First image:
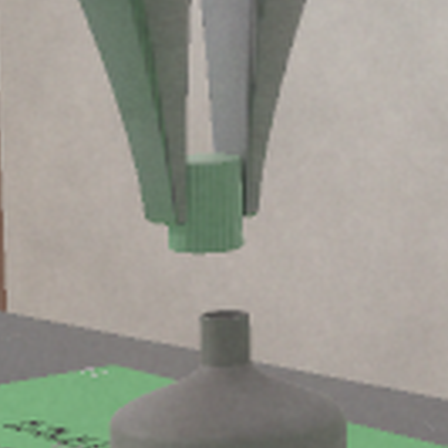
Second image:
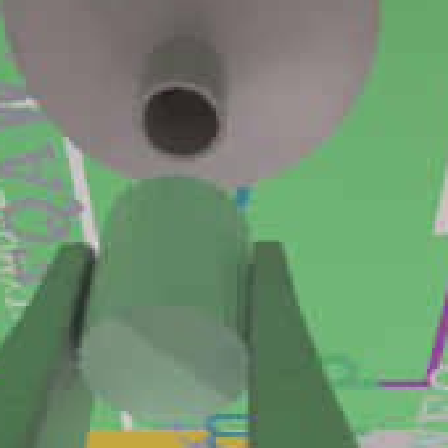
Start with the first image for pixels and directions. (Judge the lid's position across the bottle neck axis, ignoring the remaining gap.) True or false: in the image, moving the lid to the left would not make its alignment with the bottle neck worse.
False
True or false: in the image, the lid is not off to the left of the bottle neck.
False
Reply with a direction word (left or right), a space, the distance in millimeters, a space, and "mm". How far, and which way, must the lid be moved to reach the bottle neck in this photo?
right 3.7 mm
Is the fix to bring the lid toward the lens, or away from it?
Toward the lens, 4.6 mm.
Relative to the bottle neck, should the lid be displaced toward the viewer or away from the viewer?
Toward the viewer
